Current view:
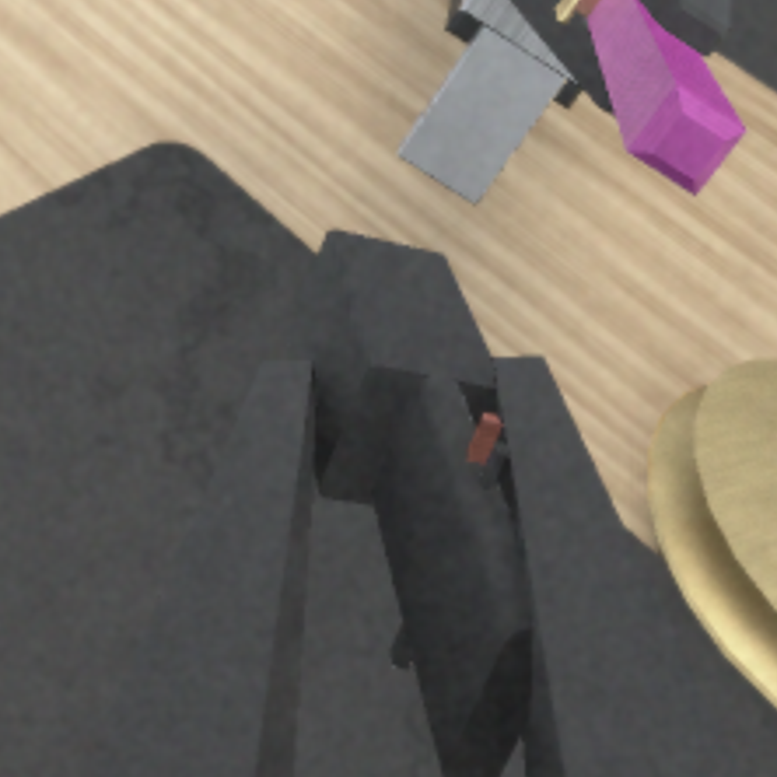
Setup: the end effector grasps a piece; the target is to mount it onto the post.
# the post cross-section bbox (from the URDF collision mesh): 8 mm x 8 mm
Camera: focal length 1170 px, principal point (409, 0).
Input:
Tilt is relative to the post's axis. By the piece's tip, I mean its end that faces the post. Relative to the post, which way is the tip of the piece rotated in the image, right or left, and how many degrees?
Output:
Left, 16.1 degrees
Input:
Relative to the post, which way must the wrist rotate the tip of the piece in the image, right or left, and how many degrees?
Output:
Right, 16.1 degrees
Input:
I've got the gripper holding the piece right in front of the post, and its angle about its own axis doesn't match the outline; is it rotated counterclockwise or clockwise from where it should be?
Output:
It's rotated 12.4° counterclockwise from where it should be.
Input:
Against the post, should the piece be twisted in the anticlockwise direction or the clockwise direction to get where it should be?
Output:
clockwise
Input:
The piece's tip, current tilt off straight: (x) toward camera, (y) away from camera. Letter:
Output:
x
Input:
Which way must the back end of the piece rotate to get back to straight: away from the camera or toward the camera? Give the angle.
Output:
Toward the camera, 6.9°
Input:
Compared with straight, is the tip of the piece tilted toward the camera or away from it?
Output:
The tip is tilted 6.9° toward the camera.
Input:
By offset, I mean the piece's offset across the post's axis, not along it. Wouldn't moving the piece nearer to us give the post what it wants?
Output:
Yes
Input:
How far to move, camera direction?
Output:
12.2 mm toward the camera.
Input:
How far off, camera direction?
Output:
12.2 mm too far from the camera.
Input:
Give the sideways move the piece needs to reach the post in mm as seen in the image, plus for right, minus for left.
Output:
+30.6 mm
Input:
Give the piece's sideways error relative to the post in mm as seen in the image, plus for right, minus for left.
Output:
-30.6 mm
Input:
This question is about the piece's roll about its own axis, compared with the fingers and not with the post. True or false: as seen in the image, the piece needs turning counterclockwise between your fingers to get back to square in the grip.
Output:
True
